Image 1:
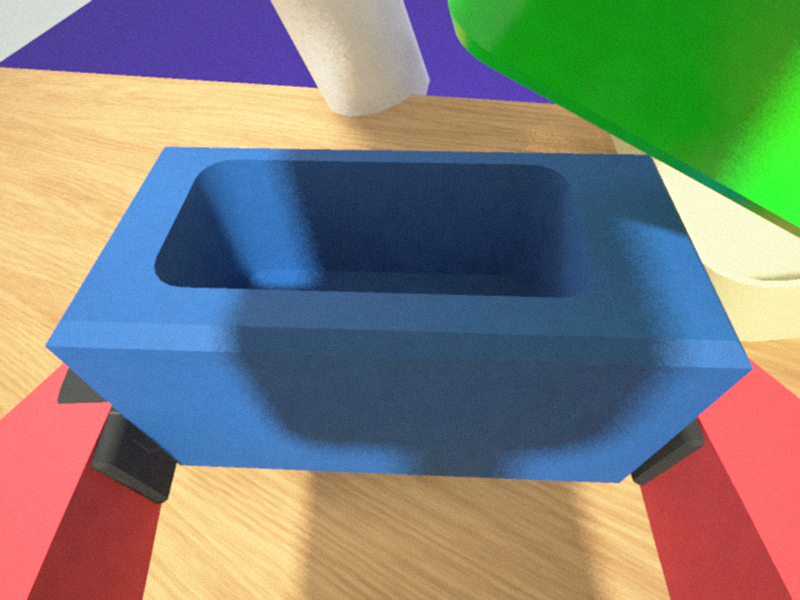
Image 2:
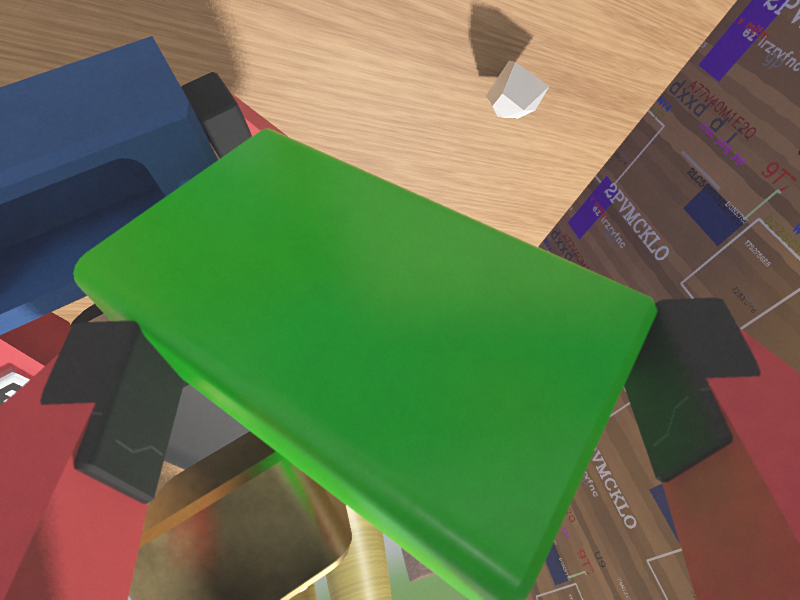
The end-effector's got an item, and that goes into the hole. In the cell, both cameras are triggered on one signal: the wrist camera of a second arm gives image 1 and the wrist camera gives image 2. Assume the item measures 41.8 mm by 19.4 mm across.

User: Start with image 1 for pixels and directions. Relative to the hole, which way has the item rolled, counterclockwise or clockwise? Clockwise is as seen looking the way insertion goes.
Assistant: clockwise
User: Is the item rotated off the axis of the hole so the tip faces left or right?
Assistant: left
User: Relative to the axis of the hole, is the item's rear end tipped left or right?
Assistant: right
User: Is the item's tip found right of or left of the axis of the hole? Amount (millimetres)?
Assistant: right, 24.0 mm
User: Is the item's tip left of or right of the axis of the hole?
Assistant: right
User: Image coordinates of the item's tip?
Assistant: (669, 111)
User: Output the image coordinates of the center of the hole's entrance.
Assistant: (375, 219)
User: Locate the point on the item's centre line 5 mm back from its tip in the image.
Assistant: (728, 57)
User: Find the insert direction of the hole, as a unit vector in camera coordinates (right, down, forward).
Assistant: [0.01, 0.62, 0.79]
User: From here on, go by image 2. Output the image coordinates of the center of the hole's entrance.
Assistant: (50, 242)
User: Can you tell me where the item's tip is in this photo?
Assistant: (199, 226)
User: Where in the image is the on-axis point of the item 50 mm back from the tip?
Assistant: (441, 367)
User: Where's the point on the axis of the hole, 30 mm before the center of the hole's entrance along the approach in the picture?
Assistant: (67, 368)
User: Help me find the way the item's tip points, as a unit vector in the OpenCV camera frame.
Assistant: [-0.82, -0.45, 0.35]
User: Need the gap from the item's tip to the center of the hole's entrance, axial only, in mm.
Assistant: 12.4 mm
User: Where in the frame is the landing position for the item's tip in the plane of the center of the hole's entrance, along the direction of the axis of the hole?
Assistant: (183, 188)
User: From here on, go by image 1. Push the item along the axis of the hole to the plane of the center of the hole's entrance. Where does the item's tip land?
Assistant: (615, 225)
